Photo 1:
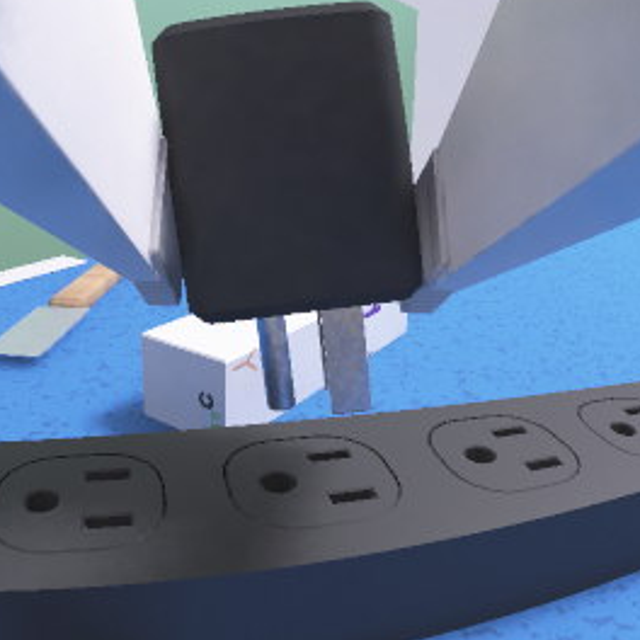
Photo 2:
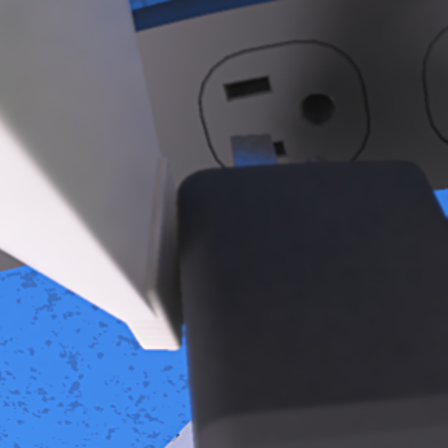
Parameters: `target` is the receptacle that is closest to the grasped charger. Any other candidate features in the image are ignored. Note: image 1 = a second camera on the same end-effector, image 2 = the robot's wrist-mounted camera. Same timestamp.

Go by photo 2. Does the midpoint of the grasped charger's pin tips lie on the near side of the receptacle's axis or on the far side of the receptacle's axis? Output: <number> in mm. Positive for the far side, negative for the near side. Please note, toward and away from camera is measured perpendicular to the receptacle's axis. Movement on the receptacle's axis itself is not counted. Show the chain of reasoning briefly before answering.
Photo 2: tip at [280, 168], receptacle at [284, 115]
Photo 1: tip at [316, 403], receptacle at [311, 477]
Let g be the gap along the axis, d the offset away from photo 2's camera, and s the offset to the right in photo 2
s ≈ -0.5 mm
In photo 2 it looks 8.8 mm out along the axis: 0.37 g + 0.93 d + 0.01 s = 8.8
In photo 1 it looks 12.5 mm out along the axis: 0.83 g + 0.56 d - 0.06 s = 12.5
Solving: g = 11.8 mm, d = 4.8 mm
Answer: 4.8
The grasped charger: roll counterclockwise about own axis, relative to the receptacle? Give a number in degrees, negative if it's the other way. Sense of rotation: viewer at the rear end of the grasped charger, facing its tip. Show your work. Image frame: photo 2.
Across its tip, its midline runs from [231, 171] to [329, 166]
Matched to the receptacle, that would run from [232, 180] to [329, 157]
So it's rolled about 13° clockwise
Answer: -13
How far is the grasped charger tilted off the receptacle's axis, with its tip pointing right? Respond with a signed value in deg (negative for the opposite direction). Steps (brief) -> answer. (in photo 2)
Tip at [280, 168]
50 mm back along its center line: [342, 413]
If it were straight, that would be at [275, 374]
The difference has a component of 69.7 px right
At about 8.93 px/mm, that's 69.7 / 8.93 = 7.8 mm
Its rear end leans asin(7.8 / 50) = 9° that way, so its tip points left
Answer: -9
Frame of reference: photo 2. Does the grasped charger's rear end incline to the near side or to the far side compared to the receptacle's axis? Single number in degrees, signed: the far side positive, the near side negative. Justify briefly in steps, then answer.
If it were straight, the grasped charger would be seen about 26° from end-on
It's seen about 35° from end-on
Its rear end leans 35 - 26 = 9° to the far side, so its tip points to the near side
Answer: 9
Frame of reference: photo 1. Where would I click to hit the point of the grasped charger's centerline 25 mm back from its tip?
[299, 254]
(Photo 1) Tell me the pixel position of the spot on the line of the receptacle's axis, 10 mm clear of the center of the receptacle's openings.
[315, 426]
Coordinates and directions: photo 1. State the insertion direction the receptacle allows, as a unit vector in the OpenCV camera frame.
[-0.03, 0.92, 0.38]
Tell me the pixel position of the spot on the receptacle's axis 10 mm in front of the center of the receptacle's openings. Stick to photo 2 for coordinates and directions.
[284, 137]
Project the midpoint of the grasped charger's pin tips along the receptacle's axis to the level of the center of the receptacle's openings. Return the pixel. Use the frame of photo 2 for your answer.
[281, 140]
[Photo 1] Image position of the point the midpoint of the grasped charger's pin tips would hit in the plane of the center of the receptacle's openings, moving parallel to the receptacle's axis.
[312, 461]
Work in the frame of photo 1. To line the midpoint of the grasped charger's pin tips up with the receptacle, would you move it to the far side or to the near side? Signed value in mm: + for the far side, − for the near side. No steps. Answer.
-4.9
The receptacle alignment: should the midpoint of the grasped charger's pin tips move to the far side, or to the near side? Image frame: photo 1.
near side
